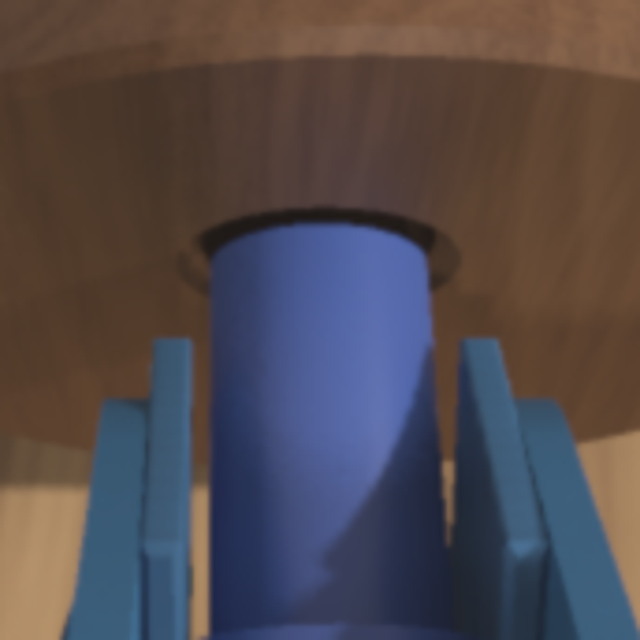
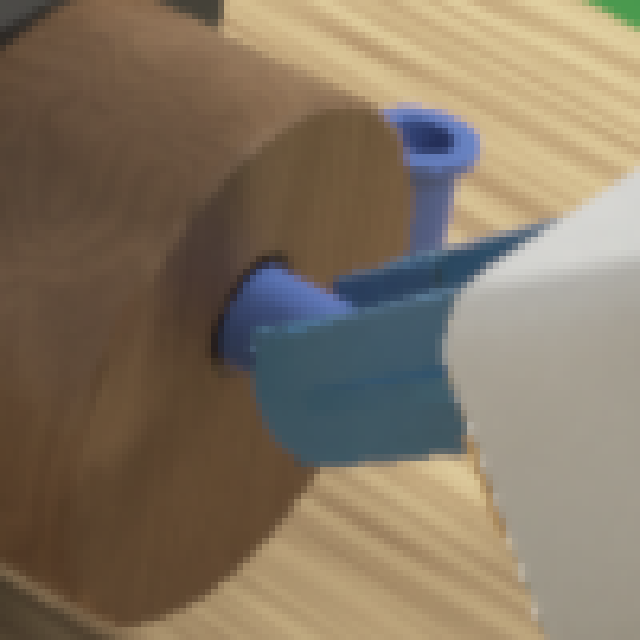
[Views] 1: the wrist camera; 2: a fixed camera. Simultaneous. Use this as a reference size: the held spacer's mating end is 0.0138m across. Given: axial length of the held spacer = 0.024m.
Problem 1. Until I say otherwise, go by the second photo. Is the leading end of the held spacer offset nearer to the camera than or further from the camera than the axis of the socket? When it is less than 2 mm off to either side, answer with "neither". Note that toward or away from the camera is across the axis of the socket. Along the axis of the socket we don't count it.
neither
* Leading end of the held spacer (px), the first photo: x=318, y=267
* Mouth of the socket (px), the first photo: x=318, y=265
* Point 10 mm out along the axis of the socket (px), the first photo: x=324, y=429
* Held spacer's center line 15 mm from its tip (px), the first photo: x=327, y=522
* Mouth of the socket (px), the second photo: x=251, y=315
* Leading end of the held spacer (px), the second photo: x=252, y=315
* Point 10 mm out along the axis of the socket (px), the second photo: x=313, y=346
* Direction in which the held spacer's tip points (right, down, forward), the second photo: [-0.76, -0.45, 0.47]
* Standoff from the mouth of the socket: 0 mm
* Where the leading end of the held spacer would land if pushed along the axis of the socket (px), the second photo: x=251, y=315
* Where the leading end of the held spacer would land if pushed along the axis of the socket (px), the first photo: x=318, y=265
